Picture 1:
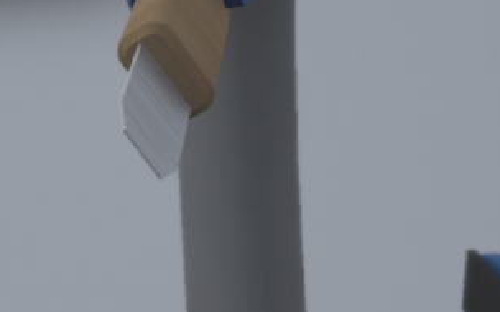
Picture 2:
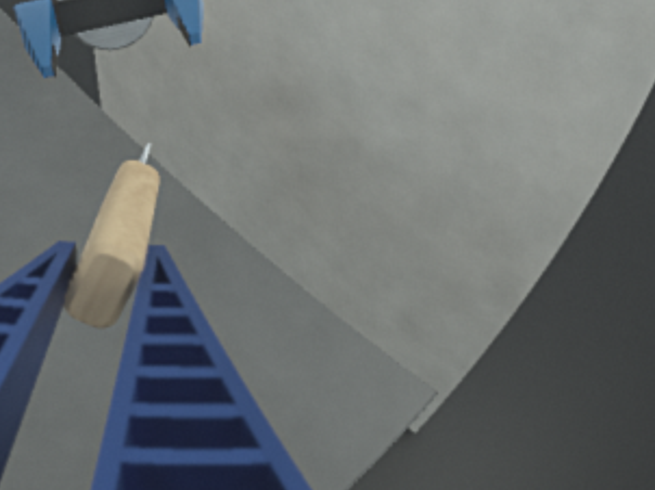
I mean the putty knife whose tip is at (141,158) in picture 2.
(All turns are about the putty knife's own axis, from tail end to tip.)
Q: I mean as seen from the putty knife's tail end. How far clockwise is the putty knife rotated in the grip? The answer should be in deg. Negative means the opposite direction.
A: +25
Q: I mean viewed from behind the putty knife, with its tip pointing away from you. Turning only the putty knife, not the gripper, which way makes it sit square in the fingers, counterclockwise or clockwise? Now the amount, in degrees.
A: counterclockwise, 25°
